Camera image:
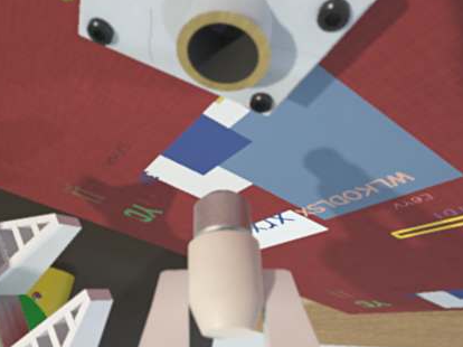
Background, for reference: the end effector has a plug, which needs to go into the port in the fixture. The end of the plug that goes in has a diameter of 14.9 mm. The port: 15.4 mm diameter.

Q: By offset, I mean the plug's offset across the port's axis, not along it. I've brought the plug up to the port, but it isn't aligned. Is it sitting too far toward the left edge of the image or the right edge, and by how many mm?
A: The right edge, 6.6 mm
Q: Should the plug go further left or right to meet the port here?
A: left
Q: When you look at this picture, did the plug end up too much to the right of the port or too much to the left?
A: right
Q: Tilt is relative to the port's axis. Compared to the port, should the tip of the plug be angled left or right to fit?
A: Right.
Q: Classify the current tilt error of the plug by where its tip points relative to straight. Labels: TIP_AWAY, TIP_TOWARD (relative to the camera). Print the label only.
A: TIP_AWAY
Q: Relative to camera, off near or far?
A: Far
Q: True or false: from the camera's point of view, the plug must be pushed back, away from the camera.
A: False
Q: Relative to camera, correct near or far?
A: Near
